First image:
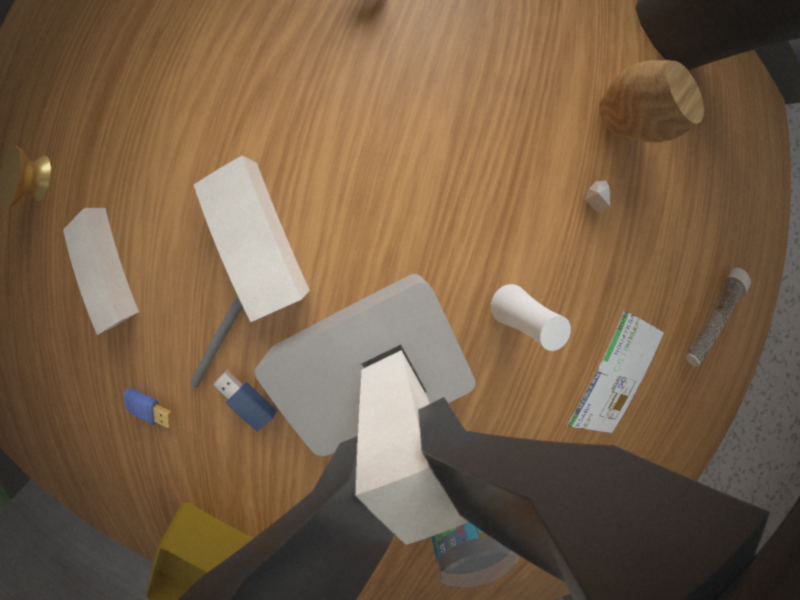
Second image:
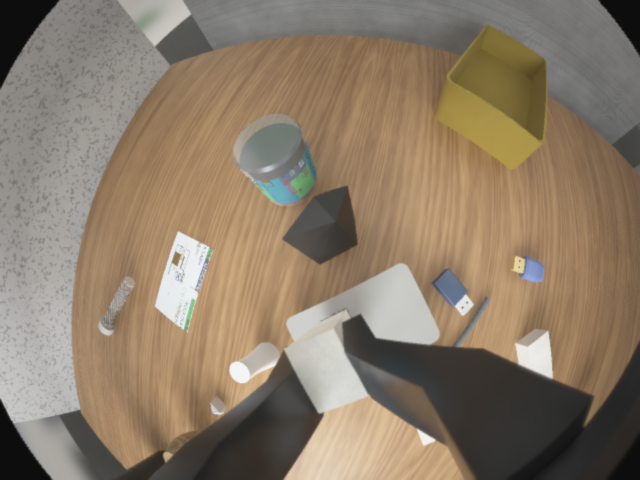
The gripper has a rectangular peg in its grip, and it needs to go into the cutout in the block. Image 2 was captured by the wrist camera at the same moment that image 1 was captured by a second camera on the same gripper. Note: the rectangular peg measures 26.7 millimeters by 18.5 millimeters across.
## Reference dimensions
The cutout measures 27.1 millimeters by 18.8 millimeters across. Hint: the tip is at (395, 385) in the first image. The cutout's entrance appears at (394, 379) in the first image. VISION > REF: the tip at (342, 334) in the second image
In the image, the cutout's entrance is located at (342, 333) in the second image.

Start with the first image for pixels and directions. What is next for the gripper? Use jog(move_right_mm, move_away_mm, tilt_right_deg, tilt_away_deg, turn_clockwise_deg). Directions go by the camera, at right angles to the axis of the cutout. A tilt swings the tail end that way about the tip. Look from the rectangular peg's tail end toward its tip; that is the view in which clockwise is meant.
jog(-0.1, 0.0, 0, 0, 0)
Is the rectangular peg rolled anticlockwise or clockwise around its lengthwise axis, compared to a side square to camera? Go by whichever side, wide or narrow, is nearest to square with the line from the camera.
anticlockwise
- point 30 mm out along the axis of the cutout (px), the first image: (400, 418)
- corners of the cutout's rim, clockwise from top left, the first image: (361, 364), (400, 345), (426, 393), (390, 410)
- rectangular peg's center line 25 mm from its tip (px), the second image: (338, 344)
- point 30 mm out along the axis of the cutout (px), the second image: (338, 344)
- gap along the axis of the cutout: 4.8 mm
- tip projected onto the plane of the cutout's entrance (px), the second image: (342, 333)
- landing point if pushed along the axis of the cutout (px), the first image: (395, 379)
